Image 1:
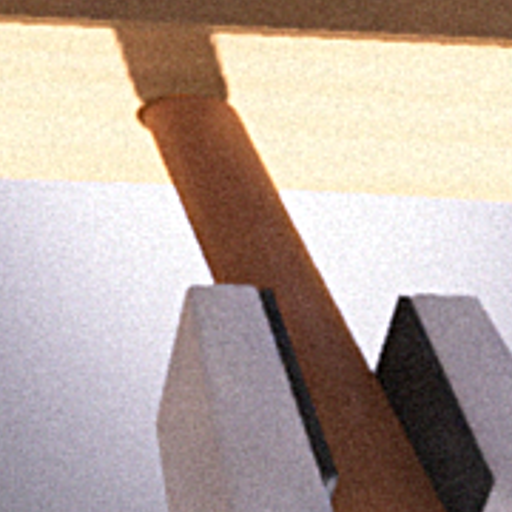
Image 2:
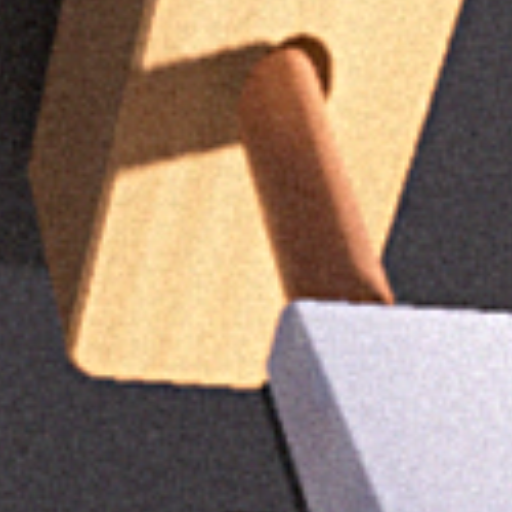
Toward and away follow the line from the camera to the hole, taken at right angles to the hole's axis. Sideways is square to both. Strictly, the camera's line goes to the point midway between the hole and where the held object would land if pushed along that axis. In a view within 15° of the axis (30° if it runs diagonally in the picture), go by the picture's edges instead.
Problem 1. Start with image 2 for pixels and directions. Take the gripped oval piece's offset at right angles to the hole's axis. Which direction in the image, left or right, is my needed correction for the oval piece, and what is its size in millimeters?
Right, 1.5 mm
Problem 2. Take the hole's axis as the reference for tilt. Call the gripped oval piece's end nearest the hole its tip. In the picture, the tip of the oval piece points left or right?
right
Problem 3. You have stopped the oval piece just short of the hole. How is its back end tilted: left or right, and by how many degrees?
Left, 2°
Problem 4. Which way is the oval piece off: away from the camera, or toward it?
toward
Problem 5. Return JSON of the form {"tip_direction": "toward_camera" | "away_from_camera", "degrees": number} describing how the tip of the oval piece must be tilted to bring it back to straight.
{"tip_direction": "toward_camera", "degrees": 5}
